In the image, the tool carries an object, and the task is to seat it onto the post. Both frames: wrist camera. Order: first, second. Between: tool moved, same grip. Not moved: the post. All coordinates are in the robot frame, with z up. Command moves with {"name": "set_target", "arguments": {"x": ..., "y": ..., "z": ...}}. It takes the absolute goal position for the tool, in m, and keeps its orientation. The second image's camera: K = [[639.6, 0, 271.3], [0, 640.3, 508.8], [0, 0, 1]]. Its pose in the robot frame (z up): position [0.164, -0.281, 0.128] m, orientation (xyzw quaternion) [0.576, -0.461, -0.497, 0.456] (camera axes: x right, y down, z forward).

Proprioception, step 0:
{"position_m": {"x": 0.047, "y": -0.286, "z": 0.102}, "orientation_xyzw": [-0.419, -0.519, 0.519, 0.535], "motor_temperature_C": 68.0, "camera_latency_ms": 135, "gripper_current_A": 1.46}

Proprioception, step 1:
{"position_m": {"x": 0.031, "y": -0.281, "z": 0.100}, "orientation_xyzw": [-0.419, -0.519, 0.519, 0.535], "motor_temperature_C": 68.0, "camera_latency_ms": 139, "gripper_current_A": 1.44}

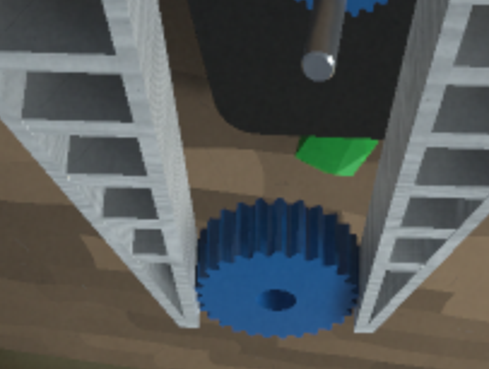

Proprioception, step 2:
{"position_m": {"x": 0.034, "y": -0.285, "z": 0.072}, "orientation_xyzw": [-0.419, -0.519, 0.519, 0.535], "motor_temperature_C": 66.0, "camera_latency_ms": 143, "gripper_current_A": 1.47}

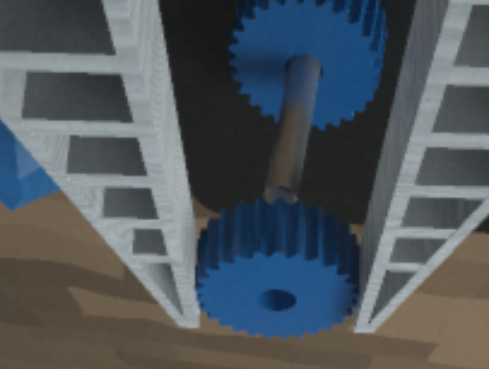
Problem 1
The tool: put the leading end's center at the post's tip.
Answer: {"name": "set_target", "arguments": {"x": 0.033, "y": -0.284, "z": 0.060}}
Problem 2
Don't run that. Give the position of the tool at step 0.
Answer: {"x": 0.047, "y": -0.286, "z": 0.102}
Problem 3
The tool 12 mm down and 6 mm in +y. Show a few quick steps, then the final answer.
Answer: Now at {"x": 0.034, "y": -0.285, "z": 0.072}
Move by {"x": 0.000, "y": 0.006, "z": -0.012}
x: 0.034 + 0.000 = 0.034
y: -0.285 + 0.006 = -0.279
z: 0.072 - 0.012 = 0.060
=> {"name": "set_target", "arguments": {"x": 0.034, "y": -0.279, "z": 0.060}}
